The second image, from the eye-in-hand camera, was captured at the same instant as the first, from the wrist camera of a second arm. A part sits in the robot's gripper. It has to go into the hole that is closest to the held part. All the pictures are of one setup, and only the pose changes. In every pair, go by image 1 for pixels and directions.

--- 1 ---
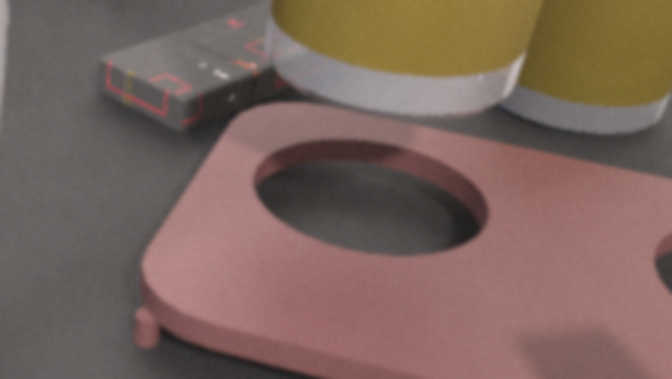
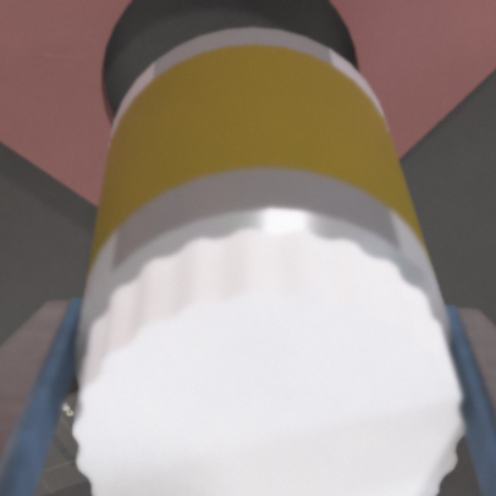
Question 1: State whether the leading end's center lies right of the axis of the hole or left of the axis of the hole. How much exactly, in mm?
left, 3 mm
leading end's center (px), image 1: (386, 69)

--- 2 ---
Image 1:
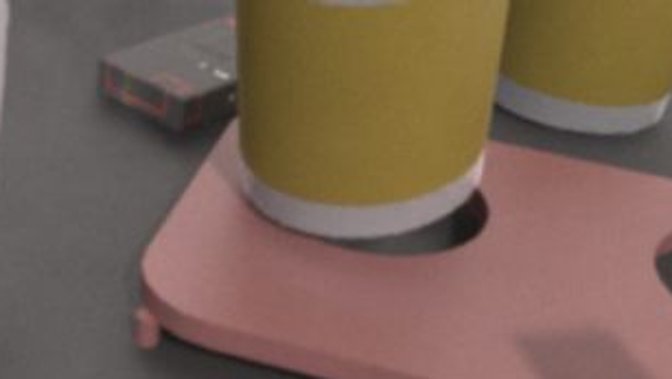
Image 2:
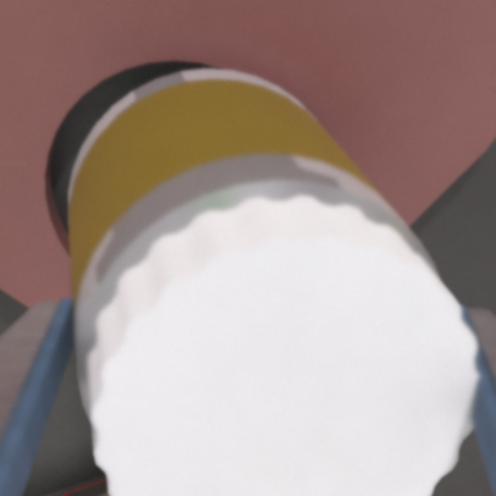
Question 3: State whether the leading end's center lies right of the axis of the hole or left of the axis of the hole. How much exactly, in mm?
left, 3 mm
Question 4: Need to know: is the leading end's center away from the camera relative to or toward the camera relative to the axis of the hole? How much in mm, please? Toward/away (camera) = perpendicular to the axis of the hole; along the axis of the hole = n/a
toward, 4 mm
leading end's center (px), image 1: (358, 173)

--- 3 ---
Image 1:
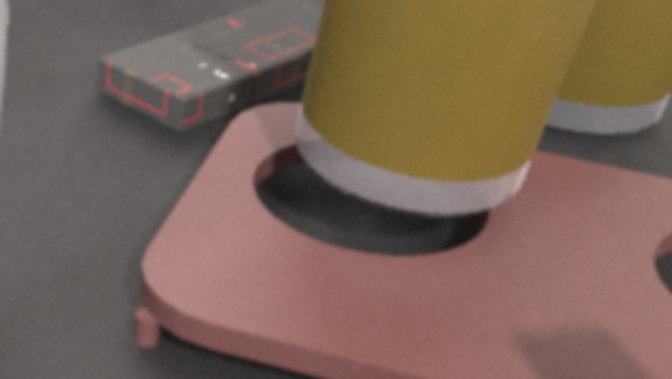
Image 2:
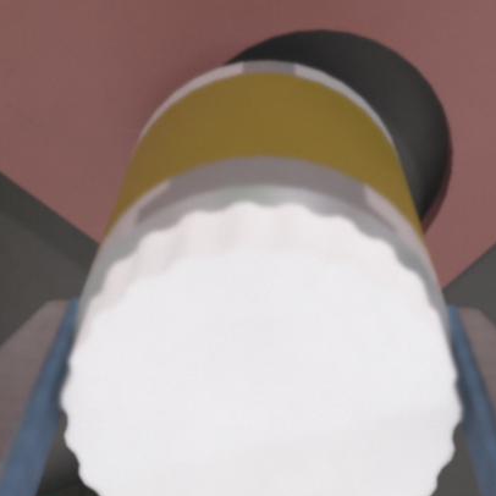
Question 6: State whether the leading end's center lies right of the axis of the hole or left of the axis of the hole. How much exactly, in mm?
right, 6 mm
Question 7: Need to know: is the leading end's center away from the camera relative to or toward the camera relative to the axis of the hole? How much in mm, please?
away, 8 mm
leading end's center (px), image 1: (405, 159)

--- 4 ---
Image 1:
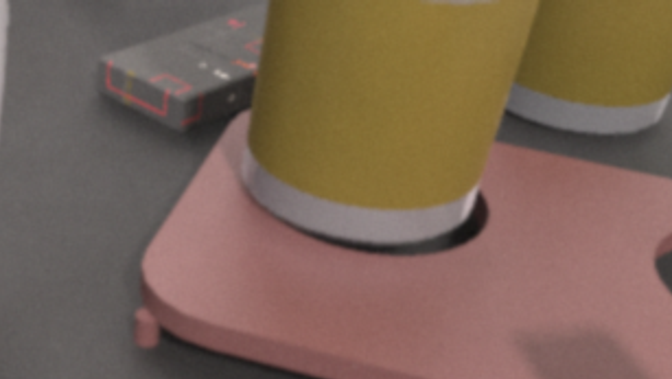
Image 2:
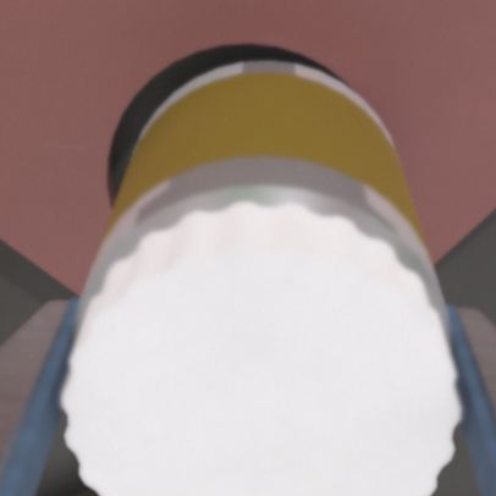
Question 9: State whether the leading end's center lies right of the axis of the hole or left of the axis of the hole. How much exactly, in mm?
left, 3 mm
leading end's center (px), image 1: (354, 190)
